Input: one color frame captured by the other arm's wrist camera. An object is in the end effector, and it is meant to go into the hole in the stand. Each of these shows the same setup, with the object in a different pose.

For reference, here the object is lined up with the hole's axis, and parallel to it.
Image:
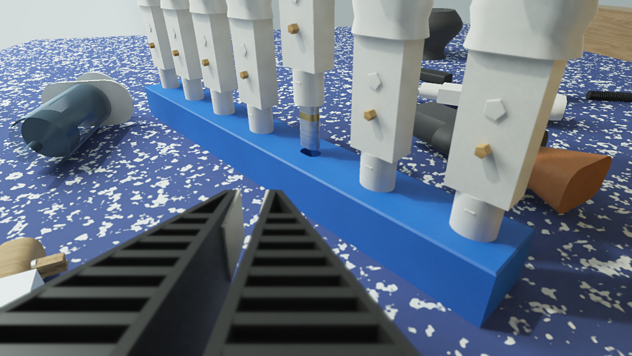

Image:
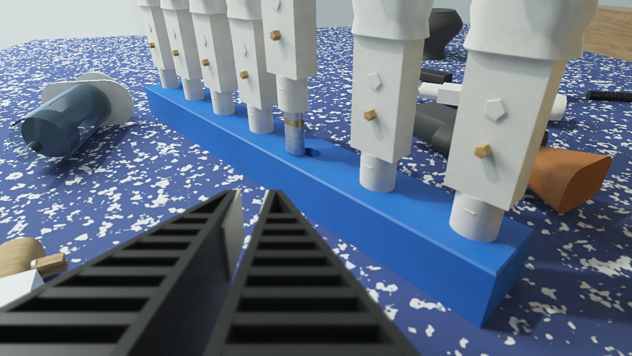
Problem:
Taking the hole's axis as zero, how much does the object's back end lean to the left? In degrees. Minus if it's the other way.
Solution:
0
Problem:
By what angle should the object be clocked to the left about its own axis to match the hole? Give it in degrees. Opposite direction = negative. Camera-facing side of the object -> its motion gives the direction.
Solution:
0
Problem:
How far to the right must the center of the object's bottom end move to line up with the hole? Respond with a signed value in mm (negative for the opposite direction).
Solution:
5
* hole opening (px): (310, 152)
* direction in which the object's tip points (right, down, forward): [0.02, 0.86, 0.50]

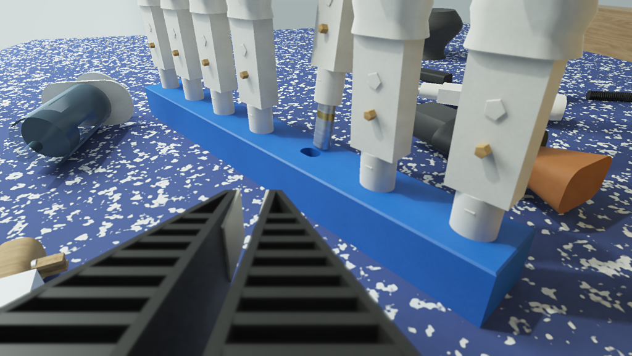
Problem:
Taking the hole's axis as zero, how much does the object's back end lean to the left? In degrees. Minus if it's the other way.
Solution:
-8
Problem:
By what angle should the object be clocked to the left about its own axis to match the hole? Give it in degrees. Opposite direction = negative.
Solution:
-14
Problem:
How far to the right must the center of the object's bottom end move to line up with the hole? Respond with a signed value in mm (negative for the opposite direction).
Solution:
-4
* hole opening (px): (310, 152)
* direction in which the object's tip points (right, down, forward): [-0.12, 0.92, 0.38]

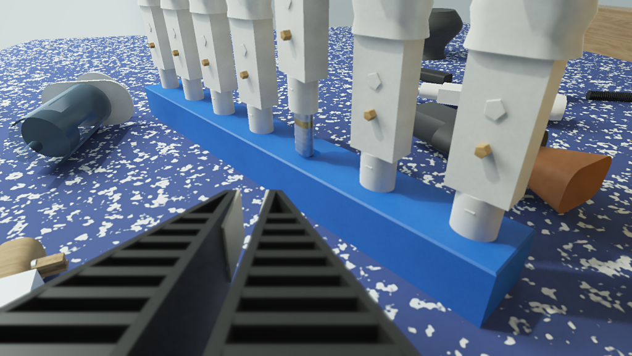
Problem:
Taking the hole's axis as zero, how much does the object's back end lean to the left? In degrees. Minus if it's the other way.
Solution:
-1
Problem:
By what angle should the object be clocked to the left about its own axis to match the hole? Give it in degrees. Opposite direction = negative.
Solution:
-8
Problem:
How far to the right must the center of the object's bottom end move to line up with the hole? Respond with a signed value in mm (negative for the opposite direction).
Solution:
2
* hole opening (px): (310, 152)
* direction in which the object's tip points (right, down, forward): [0.00, 0.83, 0.56]

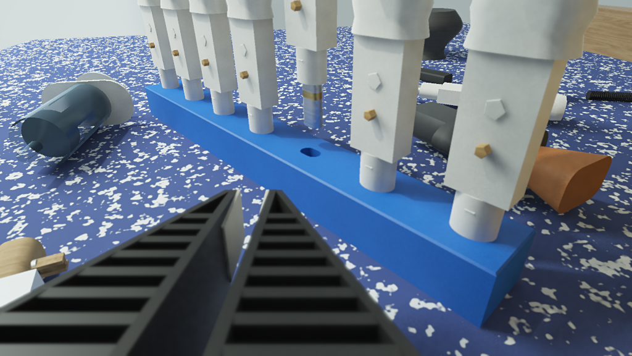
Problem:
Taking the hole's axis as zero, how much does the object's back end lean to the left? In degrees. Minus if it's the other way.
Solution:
0
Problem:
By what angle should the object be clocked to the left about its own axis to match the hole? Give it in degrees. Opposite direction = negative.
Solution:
-3
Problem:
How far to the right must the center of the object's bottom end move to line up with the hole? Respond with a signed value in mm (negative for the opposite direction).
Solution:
-1
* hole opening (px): (310, 152)
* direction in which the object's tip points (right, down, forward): [0.02, 0.85, 0.53]

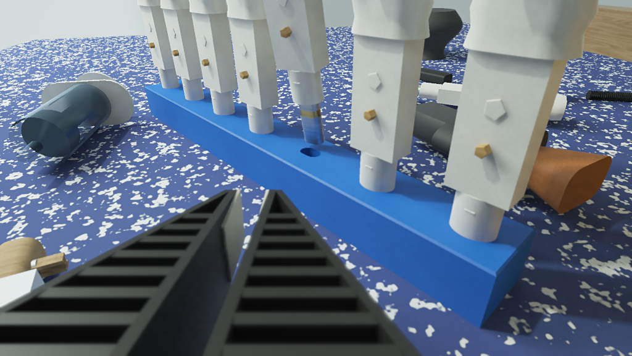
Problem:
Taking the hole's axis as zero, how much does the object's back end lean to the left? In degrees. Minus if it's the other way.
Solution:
7
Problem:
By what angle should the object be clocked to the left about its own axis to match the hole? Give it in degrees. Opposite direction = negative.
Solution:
12
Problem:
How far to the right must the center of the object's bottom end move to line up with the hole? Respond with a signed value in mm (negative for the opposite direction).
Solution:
-2
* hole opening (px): (310, 152)
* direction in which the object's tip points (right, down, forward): [0.14, 0.81, 0.58]

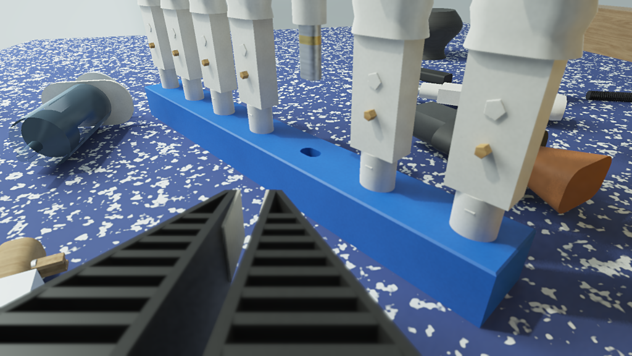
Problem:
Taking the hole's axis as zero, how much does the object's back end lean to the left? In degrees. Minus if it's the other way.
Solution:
0
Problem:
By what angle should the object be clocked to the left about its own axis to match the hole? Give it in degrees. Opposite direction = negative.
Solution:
-2
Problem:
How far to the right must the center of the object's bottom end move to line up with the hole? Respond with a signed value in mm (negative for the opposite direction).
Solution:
-1
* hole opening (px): (310, 152)
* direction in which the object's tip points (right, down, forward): [0.02, 0.86, 0.50]

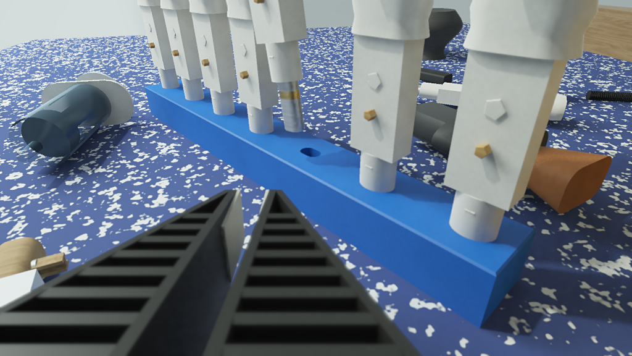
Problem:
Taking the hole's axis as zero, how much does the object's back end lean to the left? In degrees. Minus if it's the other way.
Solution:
6
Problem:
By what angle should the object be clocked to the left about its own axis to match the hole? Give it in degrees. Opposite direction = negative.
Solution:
-3
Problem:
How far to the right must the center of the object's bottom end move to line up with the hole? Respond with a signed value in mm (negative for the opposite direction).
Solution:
5
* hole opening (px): (310, 152)
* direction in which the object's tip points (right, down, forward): [0.12, 0.91, 0.40]
